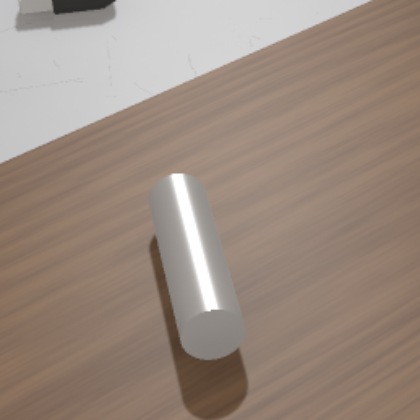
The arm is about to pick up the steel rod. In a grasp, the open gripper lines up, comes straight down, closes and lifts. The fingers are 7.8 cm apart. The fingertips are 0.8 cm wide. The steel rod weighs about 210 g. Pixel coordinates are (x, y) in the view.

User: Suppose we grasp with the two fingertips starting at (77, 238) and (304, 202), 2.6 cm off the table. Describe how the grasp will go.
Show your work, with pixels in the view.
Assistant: Way in: clear.
Between the pads: nothing. They close 0.5 cm short of it.
Answer: The fingers miss it, and close on air.
